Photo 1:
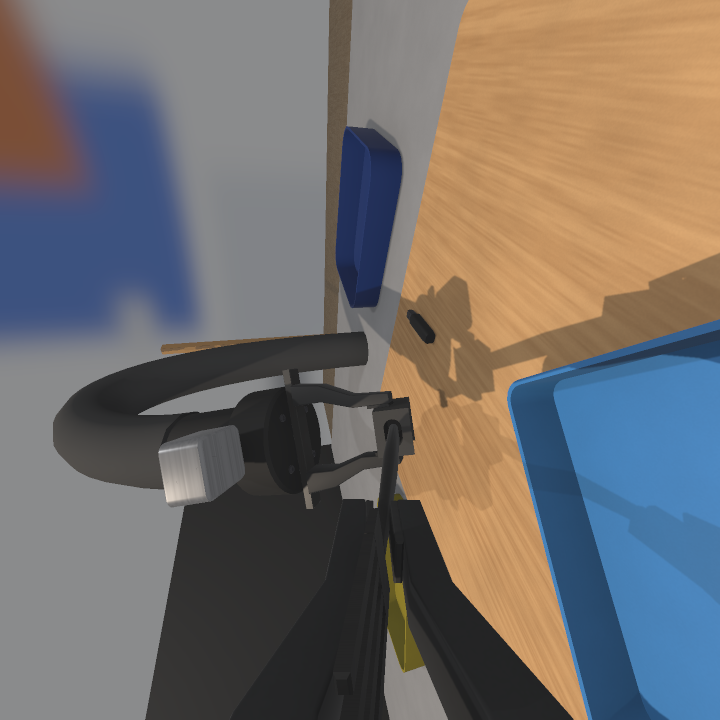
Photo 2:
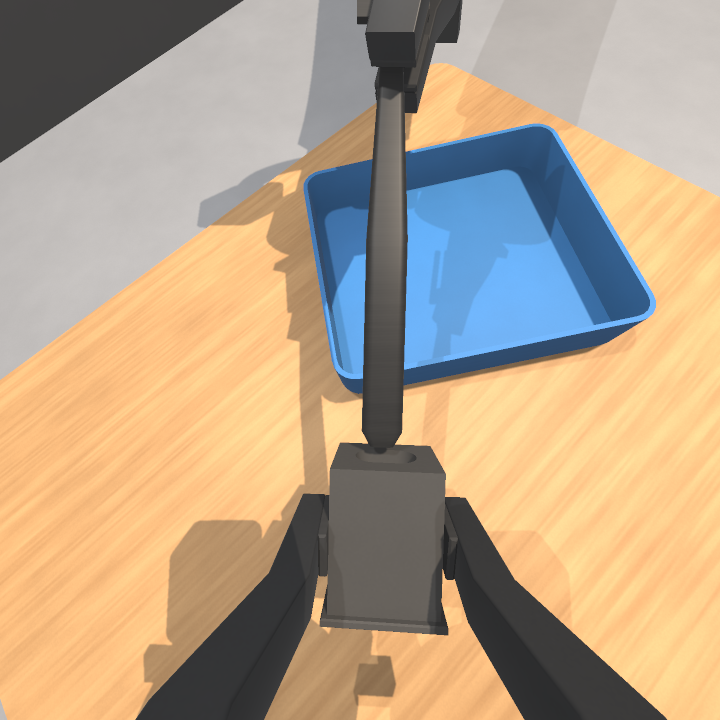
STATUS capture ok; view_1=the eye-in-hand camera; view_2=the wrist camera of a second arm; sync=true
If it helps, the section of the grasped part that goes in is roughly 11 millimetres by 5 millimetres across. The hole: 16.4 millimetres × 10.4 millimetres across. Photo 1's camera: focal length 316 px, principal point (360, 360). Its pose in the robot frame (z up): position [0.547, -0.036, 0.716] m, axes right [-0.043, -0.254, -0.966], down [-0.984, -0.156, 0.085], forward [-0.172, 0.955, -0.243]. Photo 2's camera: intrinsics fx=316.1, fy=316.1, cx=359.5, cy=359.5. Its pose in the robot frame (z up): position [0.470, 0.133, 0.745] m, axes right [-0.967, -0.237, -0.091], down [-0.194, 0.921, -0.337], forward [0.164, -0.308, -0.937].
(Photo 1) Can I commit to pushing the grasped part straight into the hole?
Yes. It's lined up and straight, so push it straight in.
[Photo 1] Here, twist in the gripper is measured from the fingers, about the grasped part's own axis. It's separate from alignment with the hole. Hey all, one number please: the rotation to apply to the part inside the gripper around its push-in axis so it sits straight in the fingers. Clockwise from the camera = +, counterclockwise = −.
9°
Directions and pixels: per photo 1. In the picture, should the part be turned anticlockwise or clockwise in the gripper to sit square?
clockwise
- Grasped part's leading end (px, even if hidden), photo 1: (394, 431)
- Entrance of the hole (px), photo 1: (393, 433)
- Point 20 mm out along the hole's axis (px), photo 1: (392, 442)
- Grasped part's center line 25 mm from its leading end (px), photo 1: (392, 443)
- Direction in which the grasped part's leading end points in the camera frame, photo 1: [0.14, -0.01, 0.99]
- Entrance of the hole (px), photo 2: (385, 456)
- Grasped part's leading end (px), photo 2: (381, 445)
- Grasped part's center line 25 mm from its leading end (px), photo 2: (383, 354)
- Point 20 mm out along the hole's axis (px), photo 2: (387, 382)
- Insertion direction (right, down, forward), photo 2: [-0.02, 1.00, 0.04]
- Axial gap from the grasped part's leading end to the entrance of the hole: 2 mm
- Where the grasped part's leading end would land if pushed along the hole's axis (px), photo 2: (381, 454)
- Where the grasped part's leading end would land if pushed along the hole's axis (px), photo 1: (394, 430)
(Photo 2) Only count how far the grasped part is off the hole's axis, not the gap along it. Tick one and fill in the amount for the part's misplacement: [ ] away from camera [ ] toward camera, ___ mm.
Away from camera, 1 mm
